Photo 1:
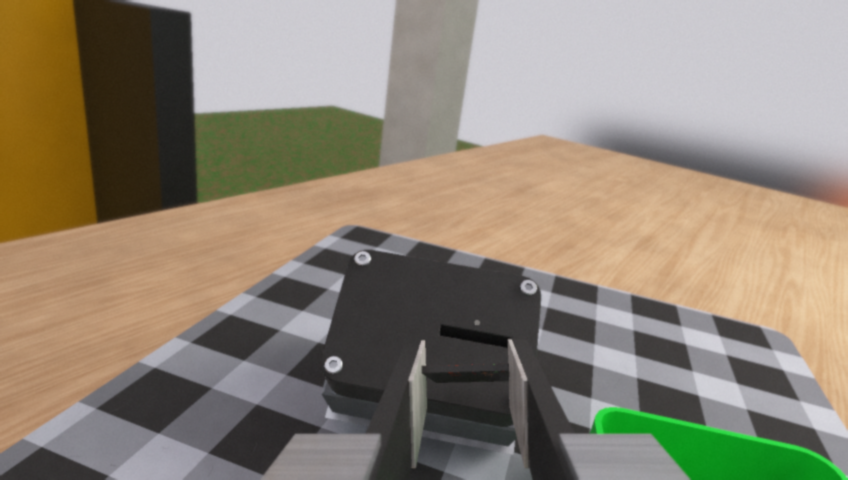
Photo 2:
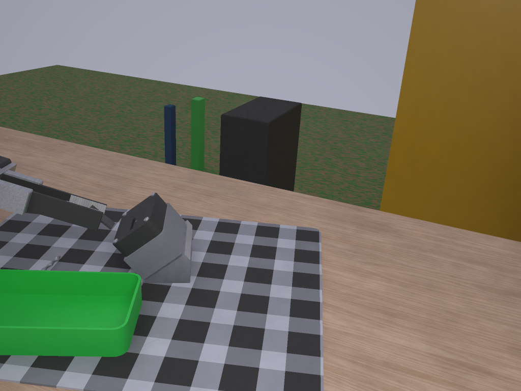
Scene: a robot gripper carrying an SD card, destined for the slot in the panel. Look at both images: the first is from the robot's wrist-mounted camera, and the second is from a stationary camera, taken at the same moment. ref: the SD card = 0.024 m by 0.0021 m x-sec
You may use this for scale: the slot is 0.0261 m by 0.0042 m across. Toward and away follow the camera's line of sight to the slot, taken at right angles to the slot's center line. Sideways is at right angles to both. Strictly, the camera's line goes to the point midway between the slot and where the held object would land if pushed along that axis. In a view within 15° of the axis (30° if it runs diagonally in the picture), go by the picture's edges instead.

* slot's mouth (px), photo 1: (475, 336)
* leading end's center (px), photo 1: (472, 378)
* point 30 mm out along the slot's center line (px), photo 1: (485, 304)
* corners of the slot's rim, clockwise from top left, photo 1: (440, 324), (511, 337), (510, 348), (438, 335)
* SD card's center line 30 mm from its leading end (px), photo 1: (465, 369)
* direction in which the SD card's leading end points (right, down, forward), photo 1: [0.15, 0.33, 0.93]
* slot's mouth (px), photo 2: (132, 223)
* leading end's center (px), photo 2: (112, 226)
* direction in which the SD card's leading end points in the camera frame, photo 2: [0.73, 0.65, 0.21]
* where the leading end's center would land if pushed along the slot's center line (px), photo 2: (119, 233)
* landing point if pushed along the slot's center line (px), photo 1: (469, 387)
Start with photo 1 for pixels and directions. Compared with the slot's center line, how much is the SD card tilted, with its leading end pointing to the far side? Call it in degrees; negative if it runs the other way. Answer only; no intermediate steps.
+12.9
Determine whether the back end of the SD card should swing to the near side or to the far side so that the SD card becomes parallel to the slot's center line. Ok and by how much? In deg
far side, 12.9°
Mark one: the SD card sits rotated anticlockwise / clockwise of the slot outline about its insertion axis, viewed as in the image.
anticlockwise
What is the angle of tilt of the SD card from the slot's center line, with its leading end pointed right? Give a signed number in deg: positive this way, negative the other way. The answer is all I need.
+5.8
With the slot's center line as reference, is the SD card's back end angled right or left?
left
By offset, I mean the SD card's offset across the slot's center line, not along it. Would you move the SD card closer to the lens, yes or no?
No
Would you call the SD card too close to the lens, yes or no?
Yes
